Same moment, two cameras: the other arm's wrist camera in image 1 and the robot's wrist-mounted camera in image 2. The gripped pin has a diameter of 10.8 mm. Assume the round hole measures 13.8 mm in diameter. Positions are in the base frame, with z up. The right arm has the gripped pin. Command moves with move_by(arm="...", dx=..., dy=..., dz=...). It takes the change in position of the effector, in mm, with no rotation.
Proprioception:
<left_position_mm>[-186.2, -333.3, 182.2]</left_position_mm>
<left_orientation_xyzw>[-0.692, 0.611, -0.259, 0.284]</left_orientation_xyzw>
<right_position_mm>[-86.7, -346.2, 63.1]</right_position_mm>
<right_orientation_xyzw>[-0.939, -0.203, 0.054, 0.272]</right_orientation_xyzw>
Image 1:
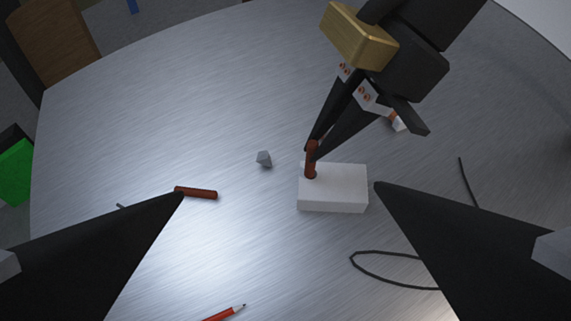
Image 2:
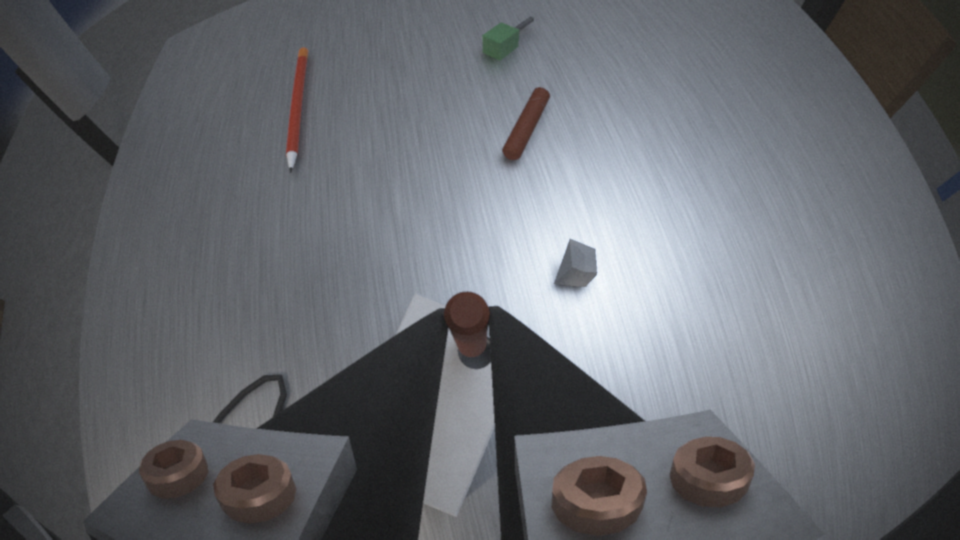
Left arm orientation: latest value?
[-0.692, 0.611, -0.259, 0.284]
